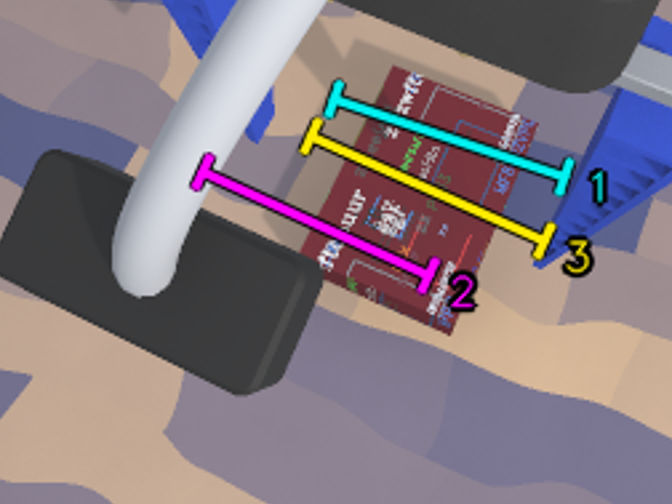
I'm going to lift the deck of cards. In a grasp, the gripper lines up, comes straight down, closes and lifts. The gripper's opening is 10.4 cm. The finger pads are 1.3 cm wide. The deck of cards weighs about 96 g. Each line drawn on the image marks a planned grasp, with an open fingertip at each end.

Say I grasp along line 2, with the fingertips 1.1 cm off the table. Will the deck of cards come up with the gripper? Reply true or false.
false
